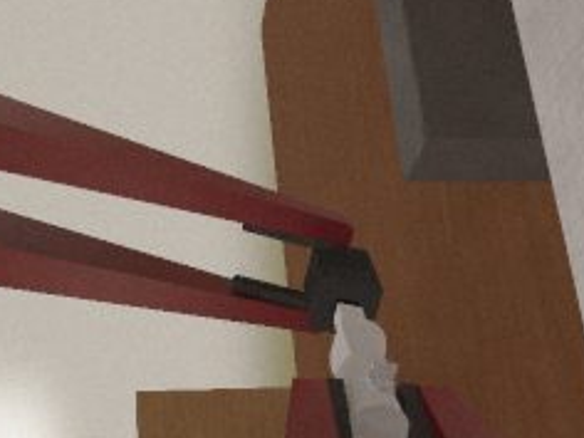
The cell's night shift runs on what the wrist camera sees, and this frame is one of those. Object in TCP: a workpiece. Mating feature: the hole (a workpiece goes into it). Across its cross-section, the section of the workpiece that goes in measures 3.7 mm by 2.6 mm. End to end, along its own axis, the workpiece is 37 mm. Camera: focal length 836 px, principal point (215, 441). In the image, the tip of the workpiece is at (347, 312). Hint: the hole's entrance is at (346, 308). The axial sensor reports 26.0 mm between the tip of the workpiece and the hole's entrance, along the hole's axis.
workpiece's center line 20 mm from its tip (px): (362, 369)
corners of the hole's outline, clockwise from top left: (337, 298), (359, 303), (354, 318), (332, 314)
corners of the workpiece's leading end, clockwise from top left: (338, 302), (362, 307), (357, 323), (333, 318)
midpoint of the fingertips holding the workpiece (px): (368, 396)
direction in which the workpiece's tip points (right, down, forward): [0.04, -0.50, 0.86]
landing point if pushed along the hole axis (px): (333, 259)
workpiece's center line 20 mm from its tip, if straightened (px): (362, 368)
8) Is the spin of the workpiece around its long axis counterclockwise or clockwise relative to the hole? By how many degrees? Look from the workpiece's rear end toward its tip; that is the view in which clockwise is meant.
Unclear from this view: probably between 19 deg clockwise and 12 deg counterclockwise. I'd look again from closer, or from another side.
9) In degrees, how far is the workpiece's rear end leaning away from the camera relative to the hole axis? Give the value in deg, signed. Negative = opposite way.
0
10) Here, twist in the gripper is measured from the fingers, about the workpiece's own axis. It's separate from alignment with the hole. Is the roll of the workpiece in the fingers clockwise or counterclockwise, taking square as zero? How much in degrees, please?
Can't tell exactly from this view: somewhere between 32 deg clockwise and 1 deg clockwise. I'd look again from closer, or from another side.
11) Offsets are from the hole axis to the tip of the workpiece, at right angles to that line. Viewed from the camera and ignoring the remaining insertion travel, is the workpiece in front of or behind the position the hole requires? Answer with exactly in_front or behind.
in_front
